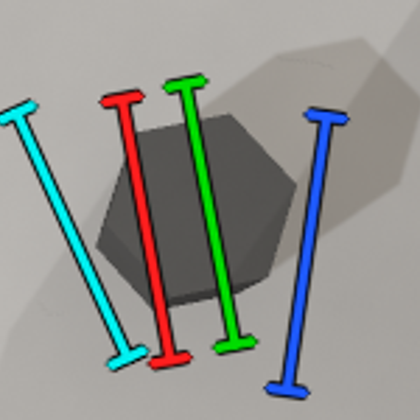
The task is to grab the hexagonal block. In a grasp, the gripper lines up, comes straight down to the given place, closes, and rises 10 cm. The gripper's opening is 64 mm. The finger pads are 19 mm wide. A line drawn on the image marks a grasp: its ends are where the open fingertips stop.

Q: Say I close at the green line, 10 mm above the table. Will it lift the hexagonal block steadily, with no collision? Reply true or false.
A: true
